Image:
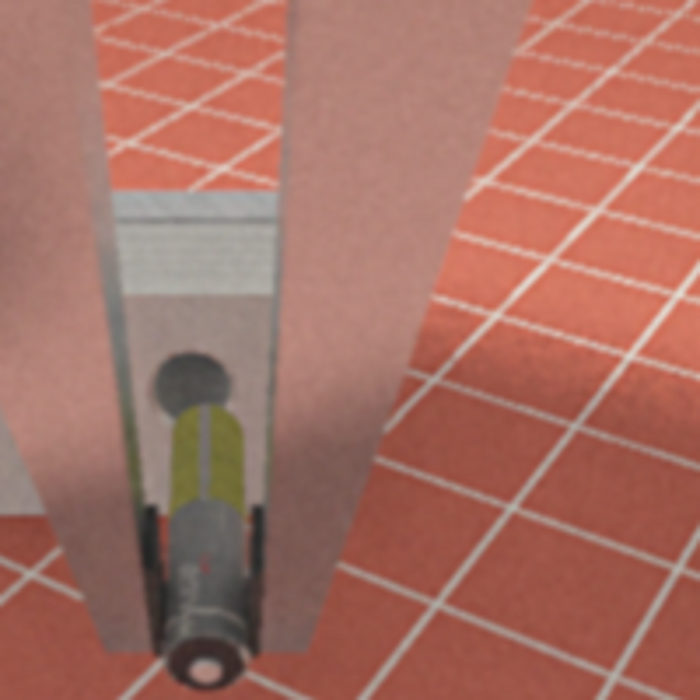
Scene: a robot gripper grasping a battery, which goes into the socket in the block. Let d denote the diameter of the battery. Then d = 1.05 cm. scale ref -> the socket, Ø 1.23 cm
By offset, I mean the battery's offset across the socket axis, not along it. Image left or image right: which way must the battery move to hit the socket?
Image left

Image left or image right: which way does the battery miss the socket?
Image right

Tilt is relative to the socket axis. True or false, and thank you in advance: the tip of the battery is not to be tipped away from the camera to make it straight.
False

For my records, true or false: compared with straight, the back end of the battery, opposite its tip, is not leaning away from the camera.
False

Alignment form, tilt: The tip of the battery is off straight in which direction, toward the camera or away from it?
The tip is off straight by 3° toward the camera.

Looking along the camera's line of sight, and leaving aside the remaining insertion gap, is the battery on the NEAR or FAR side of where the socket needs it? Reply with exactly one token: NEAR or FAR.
NEAR

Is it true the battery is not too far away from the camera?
Yes
